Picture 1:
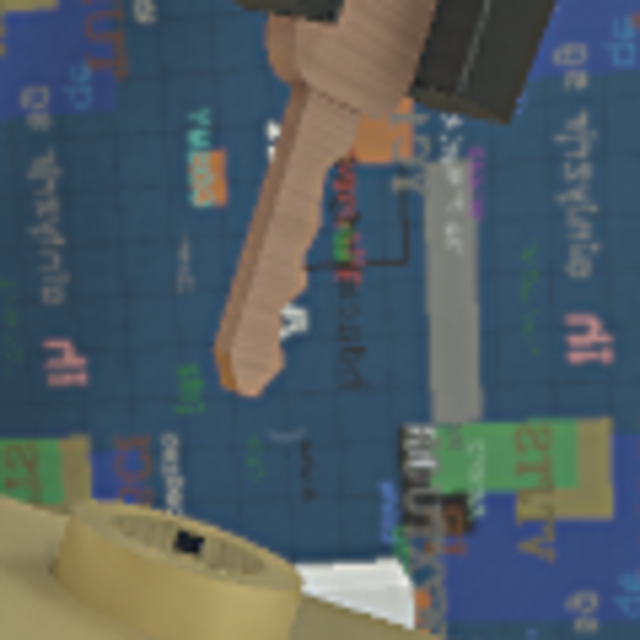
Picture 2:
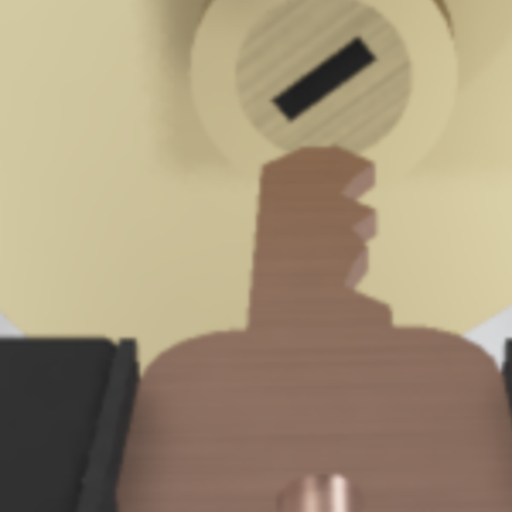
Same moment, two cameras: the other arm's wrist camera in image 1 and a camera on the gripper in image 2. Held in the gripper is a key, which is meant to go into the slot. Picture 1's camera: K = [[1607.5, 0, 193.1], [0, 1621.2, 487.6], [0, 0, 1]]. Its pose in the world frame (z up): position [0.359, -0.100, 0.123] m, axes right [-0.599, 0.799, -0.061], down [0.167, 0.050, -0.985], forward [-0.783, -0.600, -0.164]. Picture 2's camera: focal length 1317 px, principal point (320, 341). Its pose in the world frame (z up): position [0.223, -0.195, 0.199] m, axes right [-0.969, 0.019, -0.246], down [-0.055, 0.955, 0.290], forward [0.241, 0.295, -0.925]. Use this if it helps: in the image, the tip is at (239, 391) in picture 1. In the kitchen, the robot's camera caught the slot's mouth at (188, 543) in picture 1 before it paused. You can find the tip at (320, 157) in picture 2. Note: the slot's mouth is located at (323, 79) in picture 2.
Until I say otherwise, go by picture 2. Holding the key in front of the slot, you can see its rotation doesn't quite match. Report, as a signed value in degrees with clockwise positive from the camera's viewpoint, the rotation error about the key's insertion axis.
+37 degrees

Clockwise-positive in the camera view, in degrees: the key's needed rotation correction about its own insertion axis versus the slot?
-37°

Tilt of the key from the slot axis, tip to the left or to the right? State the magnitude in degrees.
left, 1°

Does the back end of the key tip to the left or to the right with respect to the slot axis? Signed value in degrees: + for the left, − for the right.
-1

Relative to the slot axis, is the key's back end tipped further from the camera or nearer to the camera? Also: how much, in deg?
nearer, 2°

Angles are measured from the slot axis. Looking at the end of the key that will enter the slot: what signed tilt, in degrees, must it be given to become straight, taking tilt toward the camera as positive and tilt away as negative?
2°
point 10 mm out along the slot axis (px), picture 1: (223, 434)
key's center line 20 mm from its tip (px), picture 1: (308, 164)
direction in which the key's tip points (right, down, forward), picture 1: [-0.29, 0.95, 0.13]
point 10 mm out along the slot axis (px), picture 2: (320, 133)
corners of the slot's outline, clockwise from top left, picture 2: (270, 99), (358, 34), (378, 59), (290, 122)
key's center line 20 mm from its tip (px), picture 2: (320, 299)
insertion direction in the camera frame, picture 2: [0.03, -0.56, 0.83]
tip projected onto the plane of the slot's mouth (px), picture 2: (325, 80)
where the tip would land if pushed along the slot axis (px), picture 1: (190, 543)
